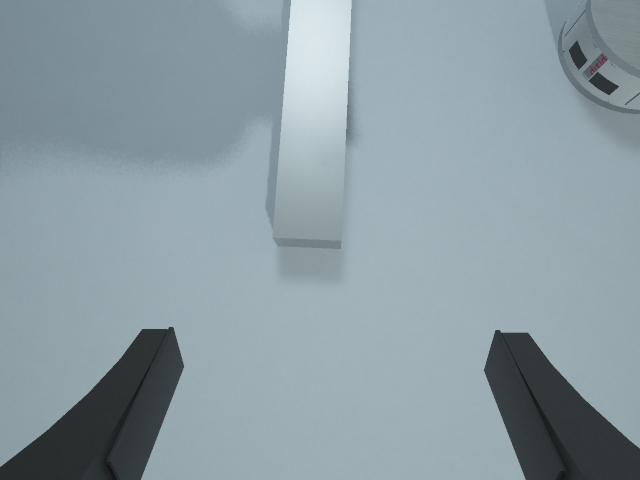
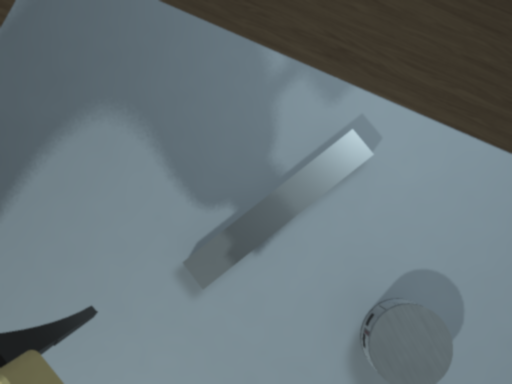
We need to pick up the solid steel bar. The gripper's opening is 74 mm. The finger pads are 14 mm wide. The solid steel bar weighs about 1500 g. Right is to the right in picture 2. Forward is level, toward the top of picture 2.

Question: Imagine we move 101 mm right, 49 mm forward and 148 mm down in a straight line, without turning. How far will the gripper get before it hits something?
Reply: About 135 mm
